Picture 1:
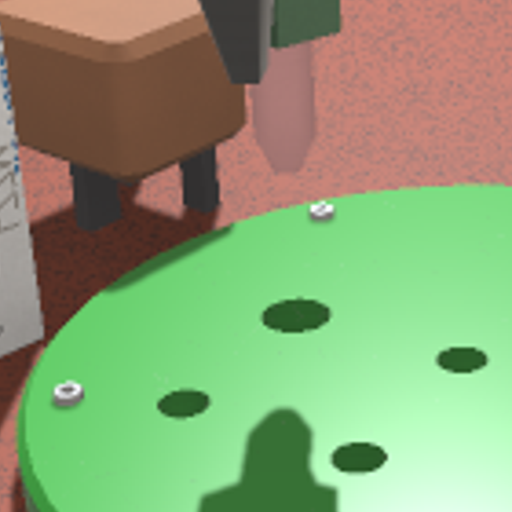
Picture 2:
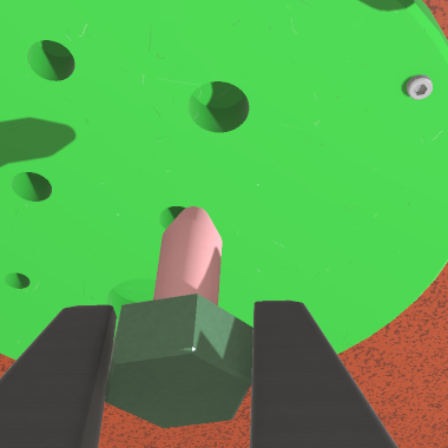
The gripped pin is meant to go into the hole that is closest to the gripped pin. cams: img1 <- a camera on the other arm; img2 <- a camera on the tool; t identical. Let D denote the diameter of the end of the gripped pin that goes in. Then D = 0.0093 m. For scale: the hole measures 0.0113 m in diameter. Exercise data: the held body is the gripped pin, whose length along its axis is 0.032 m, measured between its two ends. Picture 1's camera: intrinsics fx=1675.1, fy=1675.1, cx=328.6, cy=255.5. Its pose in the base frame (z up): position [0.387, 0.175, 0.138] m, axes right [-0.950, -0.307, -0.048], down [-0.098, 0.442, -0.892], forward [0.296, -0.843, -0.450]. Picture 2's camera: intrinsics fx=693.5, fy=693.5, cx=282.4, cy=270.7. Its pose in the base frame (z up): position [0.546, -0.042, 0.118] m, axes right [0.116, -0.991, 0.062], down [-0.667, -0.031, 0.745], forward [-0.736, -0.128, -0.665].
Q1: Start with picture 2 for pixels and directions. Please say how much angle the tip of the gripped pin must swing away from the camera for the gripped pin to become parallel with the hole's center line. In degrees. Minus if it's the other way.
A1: +1
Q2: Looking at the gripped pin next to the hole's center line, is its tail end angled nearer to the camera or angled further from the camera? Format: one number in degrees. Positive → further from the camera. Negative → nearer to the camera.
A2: +1
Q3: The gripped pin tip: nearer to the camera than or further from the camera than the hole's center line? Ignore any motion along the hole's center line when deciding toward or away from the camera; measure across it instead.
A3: further
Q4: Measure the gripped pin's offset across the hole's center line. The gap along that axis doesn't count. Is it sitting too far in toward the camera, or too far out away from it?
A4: Too far out away from it
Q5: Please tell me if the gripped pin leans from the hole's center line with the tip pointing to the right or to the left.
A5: right
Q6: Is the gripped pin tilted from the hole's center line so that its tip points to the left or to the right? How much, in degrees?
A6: right, 3°
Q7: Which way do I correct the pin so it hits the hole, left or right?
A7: right
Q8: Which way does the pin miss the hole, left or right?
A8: left
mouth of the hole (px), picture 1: (296, 315)
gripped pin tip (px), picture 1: (287, 167)
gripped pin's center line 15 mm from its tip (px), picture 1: (281, 76)
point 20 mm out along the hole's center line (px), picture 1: (288, 202)
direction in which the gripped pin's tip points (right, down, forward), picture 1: [0.04, 0.87, 0.50]
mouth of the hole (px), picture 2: (218, 107)
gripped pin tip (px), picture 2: (194, 216)
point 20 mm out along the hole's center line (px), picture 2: (219, 178)
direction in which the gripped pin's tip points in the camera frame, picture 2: [-0.01, -0.76, 0.65]
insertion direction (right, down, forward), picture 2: [-0.06, -0.74, 0.66]
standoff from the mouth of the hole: 27.7 mm
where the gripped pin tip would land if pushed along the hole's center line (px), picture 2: (197, 113)
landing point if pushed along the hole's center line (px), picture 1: (297, 328)
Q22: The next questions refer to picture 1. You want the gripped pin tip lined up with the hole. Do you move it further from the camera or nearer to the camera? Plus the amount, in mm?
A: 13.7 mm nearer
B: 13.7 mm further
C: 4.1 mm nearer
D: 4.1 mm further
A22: D
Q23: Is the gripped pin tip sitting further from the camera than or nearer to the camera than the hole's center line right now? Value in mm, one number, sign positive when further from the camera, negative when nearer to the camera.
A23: -4.1
